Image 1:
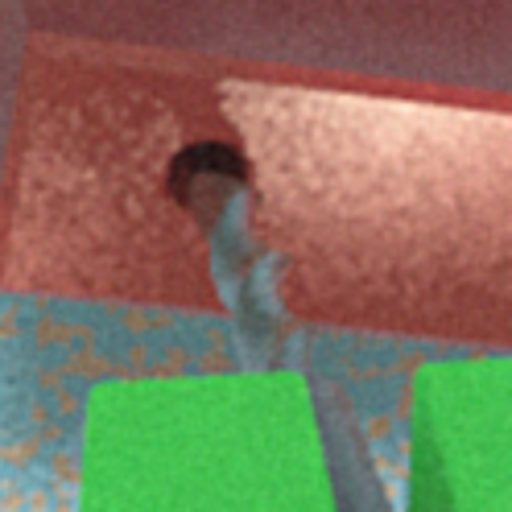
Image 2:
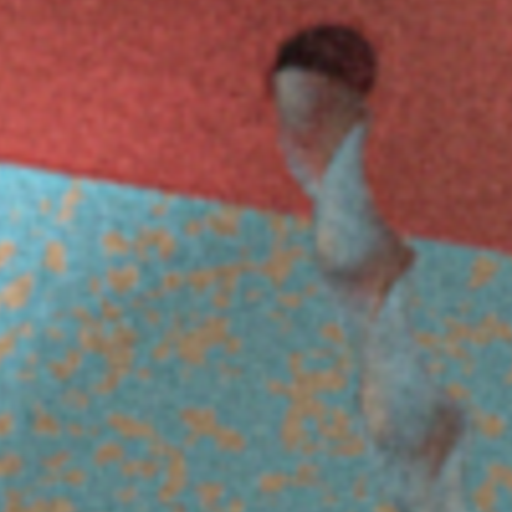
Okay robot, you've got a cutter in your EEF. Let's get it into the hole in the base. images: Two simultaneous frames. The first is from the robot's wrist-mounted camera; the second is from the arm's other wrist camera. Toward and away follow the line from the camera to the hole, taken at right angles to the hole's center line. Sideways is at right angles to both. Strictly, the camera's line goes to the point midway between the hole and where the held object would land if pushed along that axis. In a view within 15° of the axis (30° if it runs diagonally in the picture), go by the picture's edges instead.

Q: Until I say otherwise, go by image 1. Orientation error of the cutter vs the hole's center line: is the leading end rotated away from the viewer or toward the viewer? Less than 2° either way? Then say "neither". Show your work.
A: Leading end at (225, 192)
30 mm back along its center line: (286, 363)
If it were straight, that would be at (288, 432)
The difference has a component of 65.0 px toward the viewer
At about 15.65 px/mm, that's 65.0 / 15.65 = 4.2 mm
Its rear end leans asin(4.2 / 30) = 8° that way, so its leading end points away from the viewer
Final answer: Away

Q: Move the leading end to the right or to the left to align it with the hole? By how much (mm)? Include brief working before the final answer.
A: Leading end at (225, 192), hole at (208, 181)
Gap along the axis ≈ 1.9 mm
Pushed straight in, it lands at (222, 180)
Its miss has a component of 13.7 px to the right
Scale that way ≈ 15.42 px/mm
Offset = 13.7 / 15.42 = 0.9 mm
Final answer: Left, 0.9 mm
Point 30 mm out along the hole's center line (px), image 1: (267, 416)
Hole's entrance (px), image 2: (327, 76)
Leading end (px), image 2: (316, 93)
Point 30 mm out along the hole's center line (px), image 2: (451, 368)
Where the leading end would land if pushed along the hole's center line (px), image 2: (309, 77)
